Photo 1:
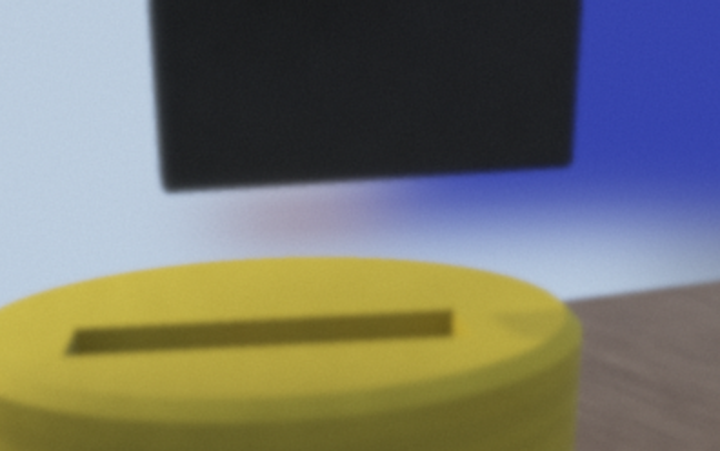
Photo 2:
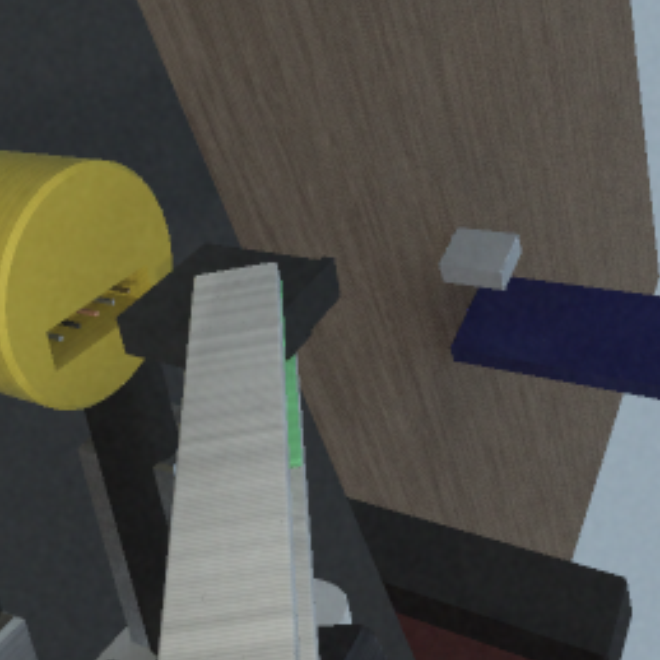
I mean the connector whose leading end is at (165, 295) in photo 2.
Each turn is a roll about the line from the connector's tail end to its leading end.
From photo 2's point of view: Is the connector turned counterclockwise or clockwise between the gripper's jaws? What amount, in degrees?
clockwise, 3 deg
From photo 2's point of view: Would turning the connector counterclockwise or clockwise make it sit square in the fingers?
counterclockwise
